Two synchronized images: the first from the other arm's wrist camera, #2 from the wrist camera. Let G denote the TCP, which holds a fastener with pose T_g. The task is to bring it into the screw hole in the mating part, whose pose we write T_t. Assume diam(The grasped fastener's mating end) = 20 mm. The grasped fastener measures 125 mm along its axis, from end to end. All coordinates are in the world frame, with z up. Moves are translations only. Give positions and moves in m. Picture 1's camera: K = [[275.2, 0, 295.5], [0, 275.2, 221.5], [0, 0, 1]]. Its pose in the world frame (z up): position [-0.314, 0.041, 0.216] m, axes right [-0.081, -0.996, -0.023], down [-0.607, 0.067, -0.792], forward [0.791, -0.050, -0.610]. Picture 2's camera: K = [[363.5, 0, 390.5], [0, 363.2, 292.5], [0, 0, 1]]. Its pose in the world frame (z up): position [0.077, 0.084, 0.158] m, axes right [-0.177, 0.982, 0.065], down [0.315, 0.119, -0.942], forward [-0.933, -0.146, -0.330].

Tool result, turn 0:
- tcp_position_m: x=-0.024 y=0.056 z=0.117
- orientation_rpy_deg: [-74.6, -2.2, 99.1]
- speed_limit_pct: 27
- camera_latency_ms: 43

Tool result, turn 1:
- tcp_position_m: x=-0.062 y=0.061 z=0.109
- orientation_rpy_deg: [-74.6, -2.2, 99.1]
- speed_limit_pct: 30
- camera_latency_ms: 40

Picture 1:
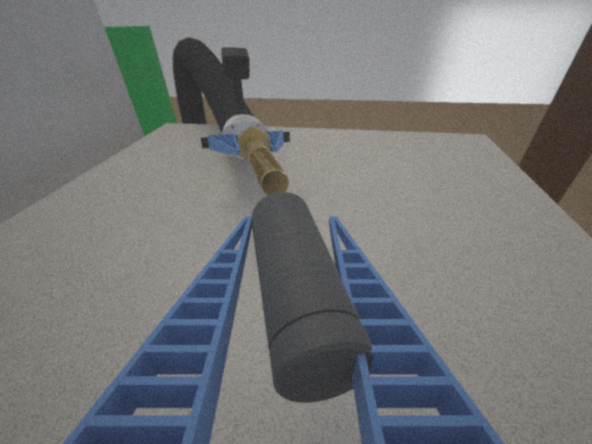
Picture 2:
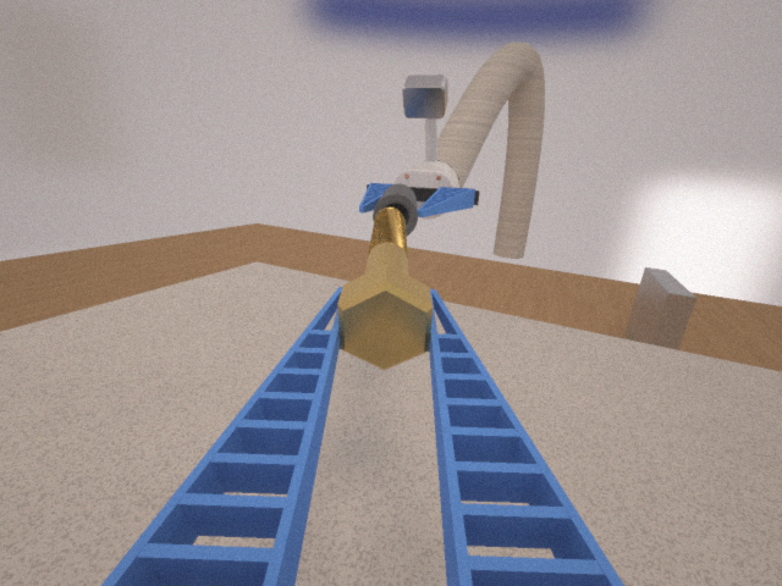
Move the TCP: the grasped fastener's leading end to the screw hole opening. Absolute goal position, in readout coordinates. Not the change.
x=-0.098 y=0.059 z=0.108
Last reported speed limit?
30%
